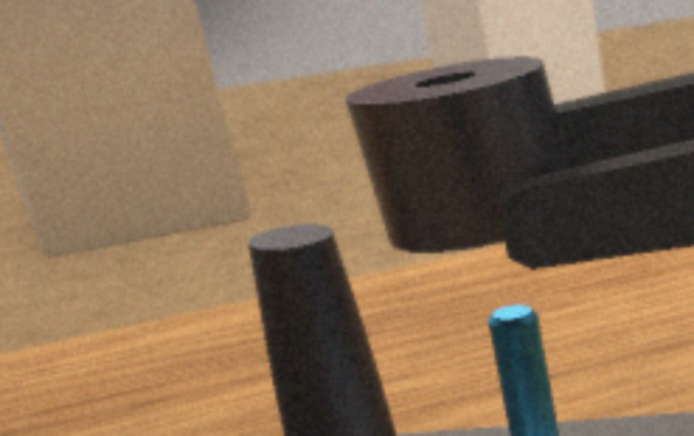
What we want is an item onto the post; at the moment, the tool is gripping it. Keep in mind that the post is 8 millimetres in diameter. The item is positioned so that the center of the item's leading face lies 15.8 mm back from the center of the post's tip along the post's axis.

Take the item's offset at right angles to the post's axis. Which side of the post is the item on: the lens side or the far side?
the lens side
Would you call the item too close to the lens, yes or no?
Yes
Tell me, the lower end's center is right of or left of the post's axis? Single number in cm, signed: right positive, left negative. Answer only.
-0.15
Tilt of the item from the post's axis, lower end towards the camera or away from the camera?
towards
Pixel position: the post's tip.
(512, 312)
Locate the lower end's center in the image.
(485, 223)
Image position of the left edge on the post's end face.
(492, 314)
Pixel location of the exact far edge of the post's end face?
(511, 306)
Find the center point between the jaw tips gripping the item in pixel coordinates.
(464, 201)
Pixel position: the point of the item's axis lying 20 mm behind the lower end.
(449, 91)
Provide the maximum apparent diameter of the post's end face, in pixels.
39 px
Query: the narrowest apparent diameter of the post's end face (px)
12 px
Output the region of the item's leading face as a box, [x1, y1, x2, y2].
[391, 195, 579, 253]
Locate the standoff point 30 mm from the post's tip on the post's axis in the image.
(477, 124)
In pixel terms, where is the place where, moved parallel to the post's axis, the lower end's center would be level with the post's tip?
(504, 320)
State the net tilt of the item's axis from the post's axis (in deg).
6°
